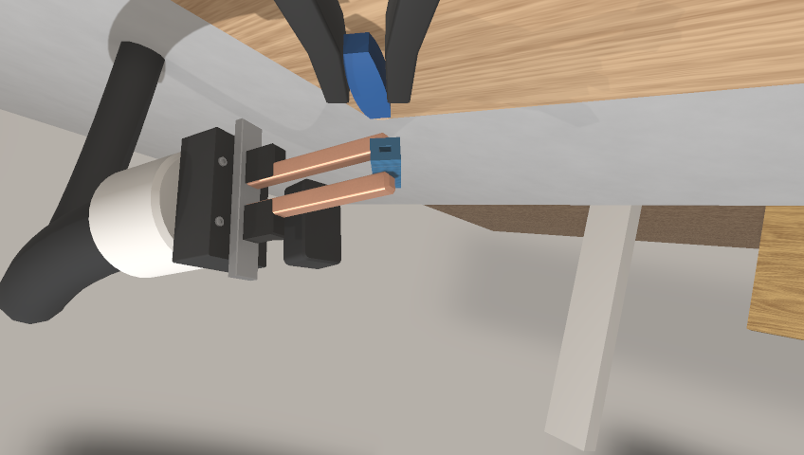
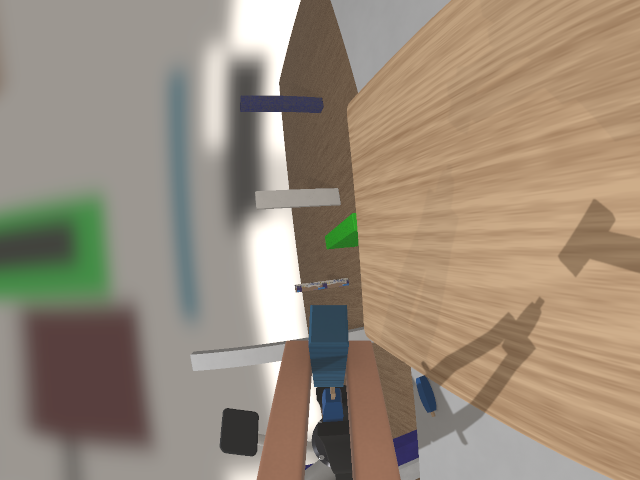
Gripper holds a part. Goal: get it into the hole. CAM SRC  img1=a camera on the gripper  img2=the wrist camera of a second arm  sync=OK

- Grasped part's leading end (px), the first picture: [383, 117]
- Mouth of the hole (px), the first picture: [385, 148]
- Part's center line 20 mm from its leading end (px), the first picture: [373, 91]
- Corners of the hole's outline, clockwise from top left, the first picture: [379, 146], [391, 145], [391, 151], [379, 151]
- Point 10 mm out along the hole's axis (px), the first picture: [384, 138]
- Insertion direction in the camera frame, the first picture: [-0.01, 0.27, 0.96]
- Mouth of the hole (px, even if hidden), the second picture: [328, 371]
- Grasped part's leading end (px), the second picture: [332, 389]
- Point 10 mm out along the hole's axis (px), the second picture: [328, 379]
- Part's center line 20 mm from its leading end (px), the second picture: [332, 405]
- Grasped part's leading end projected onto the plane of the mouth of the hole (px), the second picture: [333, 371]
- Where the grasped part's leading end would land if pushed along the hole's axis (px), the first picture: [385, 144]
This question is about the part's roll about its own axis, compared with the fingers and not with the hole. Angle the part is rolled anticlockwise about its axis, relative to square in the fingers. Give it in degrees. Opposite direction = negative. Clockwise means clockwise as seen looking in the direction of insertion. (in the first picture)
0.0
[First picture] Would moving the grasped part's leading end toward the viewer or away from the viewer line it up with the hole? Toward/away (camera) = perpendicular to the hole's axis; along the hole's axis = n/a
Toward
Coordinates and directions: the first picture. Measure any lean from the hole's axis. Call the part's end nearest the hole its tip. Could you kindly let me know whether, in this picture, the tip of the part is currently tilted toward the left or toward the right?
The tip is tilted toward the right.
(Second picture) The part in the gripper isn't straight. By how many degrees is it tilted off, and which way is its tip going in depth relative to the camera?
8.2°, tip away from the camera
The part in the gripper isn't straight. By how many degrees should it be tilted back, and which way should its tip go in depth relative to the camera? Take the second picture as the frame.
8.2°, tip toward the camera
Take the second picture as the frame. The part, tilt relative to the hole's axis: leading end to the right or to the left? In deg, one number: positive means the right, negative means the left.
-0.2
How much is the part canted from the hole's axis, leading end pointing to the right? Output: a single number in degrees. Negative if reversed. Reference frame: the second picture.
-0.2
